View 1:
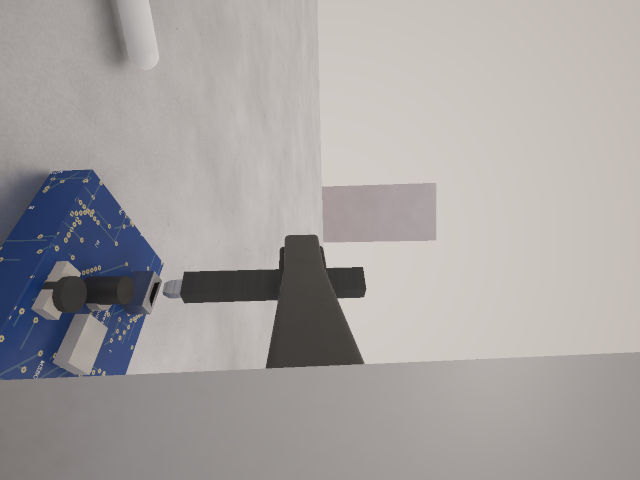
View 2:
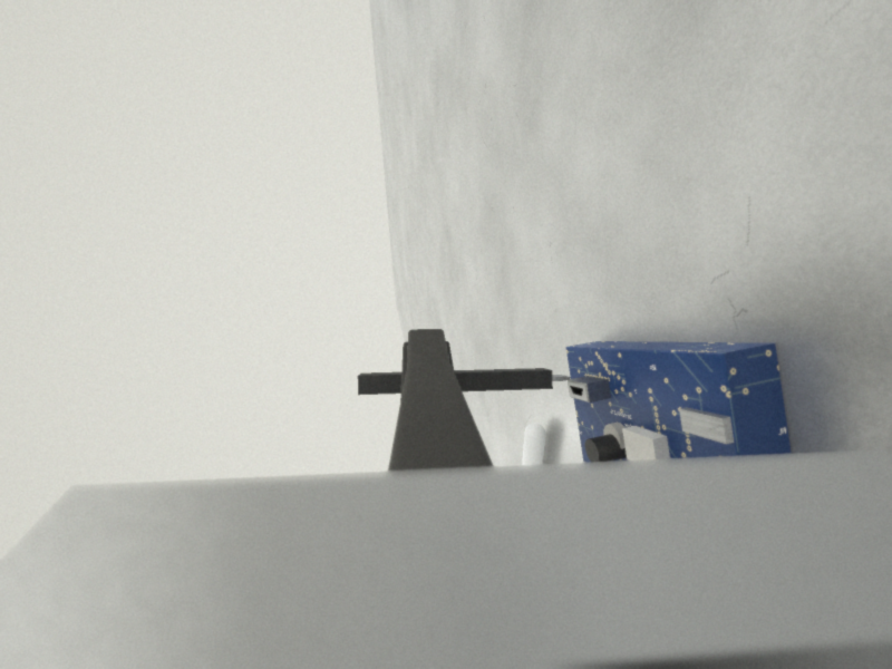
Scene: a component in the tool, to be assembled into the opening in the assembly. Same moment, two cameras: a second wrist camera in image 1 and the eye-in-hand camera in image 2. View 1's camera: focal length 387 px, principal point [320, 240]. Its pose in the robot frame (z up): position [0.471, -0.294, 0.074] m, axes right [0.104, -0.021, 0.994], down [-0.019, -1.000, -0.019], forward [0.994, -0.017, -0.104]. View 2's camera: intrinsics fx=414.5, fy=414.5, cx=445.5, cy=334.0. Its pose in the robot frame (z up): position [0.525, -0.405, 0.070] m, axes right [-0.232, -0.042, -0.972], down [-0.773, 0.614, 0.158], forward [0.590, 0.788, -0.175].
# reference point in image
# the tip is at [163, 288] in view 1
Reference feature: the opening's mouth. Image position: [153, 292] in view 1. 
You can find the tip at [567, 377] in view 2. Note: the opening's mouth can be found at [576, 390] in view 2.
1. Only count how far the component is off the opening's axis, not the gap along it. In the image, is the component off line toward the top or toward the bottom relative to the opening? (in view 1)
Toward the top
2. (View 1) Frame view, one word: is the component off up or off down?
up
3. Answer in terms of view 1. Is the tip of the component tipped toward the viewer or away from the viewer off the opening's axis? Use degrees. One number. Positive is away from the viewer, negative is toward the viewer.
-10
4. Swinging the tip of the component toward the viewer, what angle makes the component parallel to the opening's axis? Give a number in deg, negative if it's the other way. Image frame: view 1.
-10
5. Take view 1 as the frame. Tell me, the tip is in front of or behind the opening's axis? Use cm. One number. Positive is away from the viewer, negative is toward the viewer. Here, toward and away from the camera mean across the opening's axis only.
0.46
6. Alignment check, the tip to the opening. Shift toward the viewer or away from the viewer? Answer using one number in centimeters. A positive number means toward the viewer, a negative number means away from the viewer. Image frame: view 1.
0.46
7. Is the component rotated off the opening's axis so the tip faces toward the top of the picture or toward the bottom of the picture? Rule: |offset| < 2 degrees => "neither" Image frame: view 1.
neither
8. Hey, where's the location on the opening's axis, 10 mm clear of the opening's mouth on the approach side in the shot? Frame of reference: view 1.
[188, 292]
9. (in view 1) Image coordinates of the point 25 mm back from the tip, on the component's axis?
[252, 285]
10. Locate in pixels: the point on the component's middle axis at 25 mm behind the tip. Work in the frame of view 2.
[479, 380]
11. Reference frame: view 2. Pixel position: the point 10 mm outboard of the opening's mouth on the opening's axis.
[542, 397]
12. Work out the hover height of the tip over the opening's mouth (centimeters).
0.04 cm
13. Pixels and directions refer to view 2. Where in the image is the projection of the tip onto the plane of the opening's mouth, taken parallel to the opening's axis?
[569, 377]
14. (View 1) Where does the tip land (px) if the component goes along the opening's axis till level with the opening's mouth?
[162, 288]
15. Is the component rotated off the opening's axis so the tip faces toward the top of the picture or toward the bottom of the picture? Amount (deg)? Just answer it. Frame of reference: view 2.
down, 9 degrees
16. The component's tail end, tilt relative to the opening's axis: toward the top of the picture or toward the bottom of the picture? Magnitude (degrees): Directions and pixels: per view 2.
up, 9 degrees
